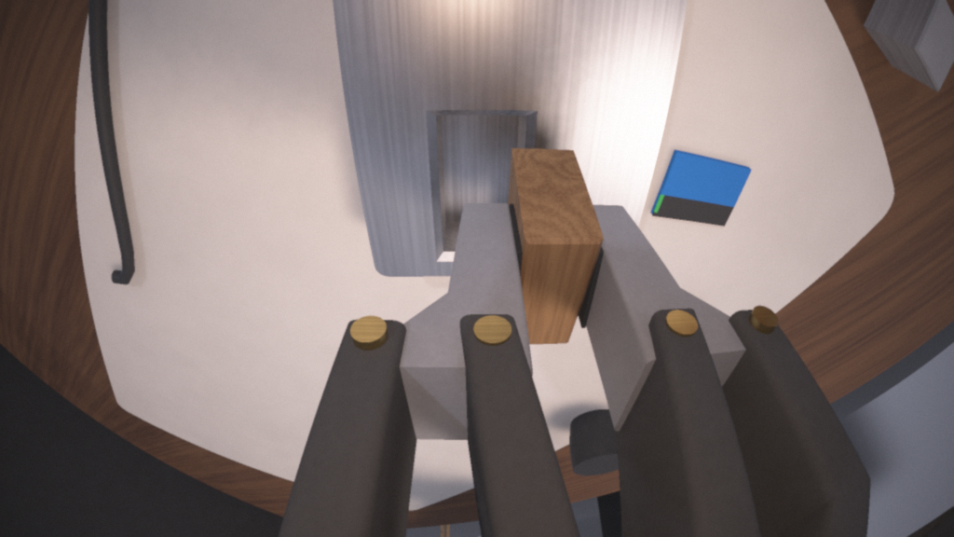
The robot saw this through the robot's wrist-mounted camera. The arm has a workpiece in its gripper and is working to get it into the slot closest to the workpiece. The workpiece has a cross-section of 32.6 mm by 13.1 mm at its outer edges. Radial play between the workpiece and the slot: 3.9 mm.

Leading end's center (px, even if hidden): [535, 206]
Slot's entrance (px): [481, 193]
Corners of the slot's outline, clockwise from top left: [435, 118], [528, 118], [517, 255], [443, 256]
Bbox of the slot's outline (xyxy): [435, 118, 528, 256]
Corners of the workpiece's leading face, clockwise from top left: [514, 149], [569, 150], [550, 251], [506, 252]
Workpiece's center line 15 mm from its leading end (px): [543, 252]
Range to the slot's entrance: 10.2 cm
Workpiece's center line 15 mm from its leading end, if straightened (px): [544, 246]
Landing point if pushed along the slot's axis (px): [531, 189]
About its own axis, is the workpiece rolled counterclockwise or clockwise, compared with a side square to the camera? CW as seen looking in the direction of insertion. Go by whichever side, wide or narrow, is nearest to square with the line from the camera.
Clockwise
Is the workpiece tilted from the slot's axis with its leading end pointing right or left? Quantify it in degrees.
1° right
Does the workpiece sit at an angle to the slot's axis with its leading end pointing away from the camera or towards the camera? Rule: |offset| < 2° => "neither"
Towards
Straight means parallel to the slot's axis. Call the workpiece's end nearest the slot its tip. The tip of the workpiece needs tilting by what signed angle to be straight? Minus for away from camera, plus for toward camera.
-7°
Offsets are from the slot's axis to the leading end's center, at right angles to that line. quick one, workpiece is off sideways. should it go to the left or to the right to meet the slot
to the left
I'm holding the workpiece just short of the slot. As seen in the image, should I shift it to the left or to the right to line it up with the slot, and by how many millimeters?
To the left, 12 mm
